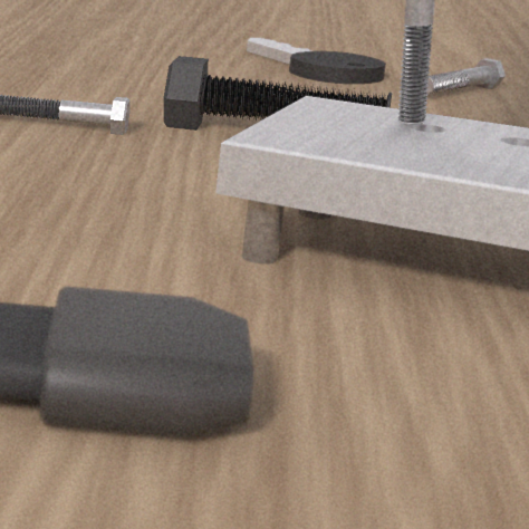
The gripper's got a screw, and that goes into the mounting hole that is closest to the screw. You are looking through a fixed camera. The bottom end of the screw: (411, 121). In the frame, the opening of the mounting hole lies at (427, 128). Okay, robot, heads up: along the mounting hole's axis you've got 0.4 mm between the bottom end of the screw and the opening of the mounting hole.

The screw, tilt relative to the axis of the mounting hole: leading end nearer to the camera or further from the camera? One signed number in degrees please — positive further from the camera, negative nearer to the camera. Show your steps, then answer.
Leading end at (411, 121)
10 mm back along its center line: (416, 53)
If it were straight, that would be at (422, 51)
The difference has a component of 1.2 px nearer to the camera
At about 1.16 px/mm, that's 1.2 / 1.16 = 1.0 mm
Its rear end leans asin(1.0 / 10) = 6° that way, so its leading end points further from the camera
Final answer: 6
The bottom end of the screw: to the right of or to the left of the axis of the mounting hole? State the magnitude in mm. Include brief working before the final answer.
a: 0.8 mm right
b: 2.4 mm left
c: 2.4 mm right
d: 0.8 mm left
Leading end at (411, 121), mounting hole at (427, 128)
Gap along the axis ≈ 0.4 mm
Pushed straight in, it lands at (411, 123)
Its miss has a component of 17.2 px to the left
Scale that way ≈ 7.24 px/mm
Offset = 17.2 / 7.24 = 2.4 mm
Final answer: b
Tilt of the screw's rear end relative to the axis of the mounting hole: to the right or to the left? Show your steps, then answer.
Leading end at (411, 121)
10 mm back along its center line: (416, 53)
If it were straight, that would be at (422, 51)
The difference has a component of 5.6 px to the left
At about 7.34 px/mm, that's 5.6 / 7.34 = 0.8 mm
Its rear end leans asin(0.8 / 10) = 5° that way, so its leading end points to the right
Final answer: left
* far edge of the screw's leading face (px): (412, 116)
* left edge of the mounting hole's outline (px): (409, 126)
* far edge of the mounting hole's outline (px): (428, 124)
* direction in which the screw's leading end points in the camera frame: [0.06, 0.90, 0.43]
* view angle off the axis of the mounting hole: 78 degrees
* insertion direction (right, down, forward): [-0.04, 0.93, 0.36]
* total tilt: 7 degrees
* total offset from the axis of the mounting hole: 3.0 mm
